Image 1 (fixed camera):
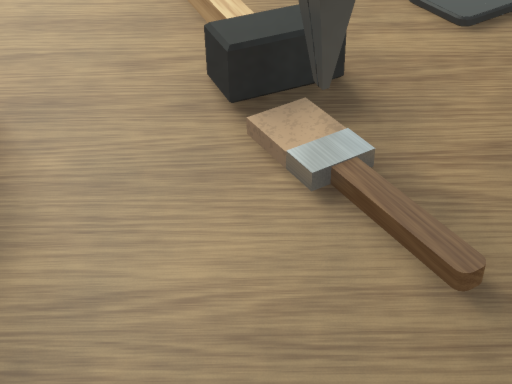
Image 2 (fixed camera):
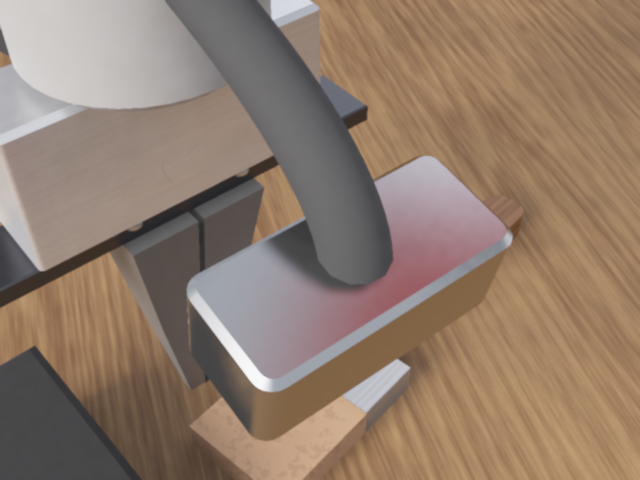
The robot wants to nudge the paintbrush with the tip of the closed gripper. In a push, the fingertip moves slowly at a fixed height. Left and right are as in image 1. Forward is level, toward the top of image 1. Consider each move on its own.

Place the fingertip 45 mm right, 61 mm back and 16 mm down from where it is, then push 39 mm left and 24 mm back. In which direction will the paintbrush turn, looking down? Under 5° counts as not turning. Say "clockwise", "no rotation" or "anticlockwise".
clockwise

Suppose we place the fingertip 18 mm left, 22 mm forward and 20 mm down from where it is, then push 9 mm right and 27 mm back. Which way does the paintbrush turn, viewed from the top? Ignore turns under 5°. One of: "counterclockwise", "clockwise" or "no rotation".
no rotation
